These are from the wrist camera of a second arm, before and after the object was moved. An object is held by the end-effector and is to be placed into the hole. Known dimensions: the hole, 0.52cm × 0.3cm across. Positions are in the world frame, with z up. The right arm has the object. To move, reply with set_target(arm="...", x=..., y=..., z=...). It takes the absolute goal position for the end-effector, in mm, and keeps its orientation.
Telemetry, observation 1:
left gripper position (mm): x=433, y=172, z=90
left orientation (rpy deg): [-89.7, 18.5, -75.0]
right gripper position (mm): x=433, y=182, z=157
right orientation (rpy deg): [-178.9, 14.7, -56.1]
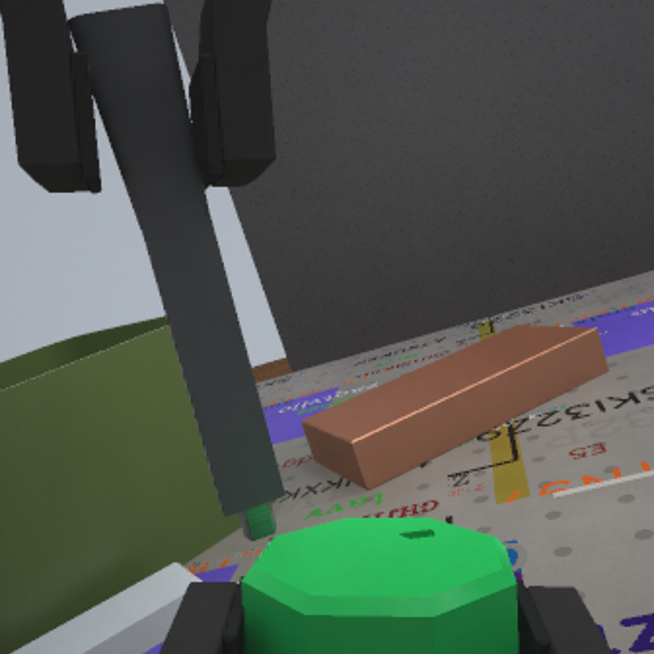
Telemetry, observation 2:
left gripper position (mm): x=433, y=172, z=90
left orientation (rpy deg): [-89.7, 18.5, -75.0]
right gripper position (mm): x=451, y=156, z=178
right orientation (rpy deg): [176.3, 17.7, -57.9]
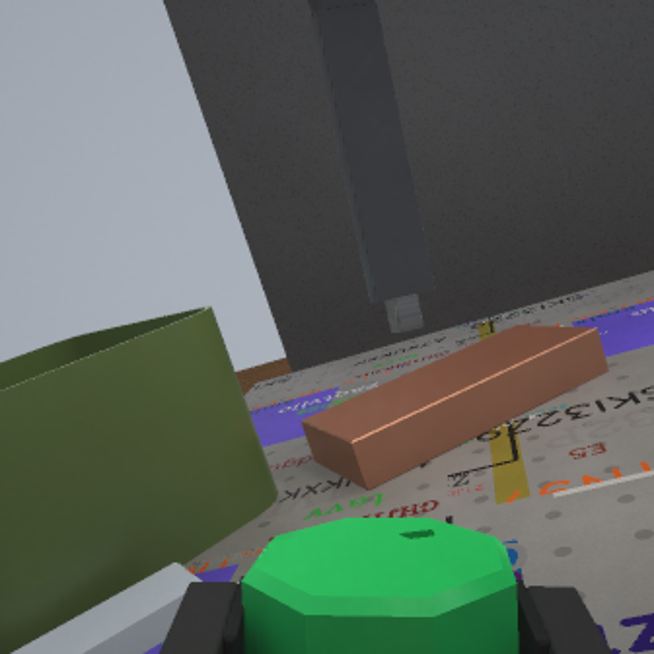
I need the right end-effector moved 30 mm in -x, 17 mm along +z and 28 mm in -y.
set_target(arm="right", x=421, y=128, z=195)
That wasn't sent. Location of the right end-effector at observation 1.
x=433, y=182, z=157
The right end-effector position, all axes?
x=451, y=156, z=178
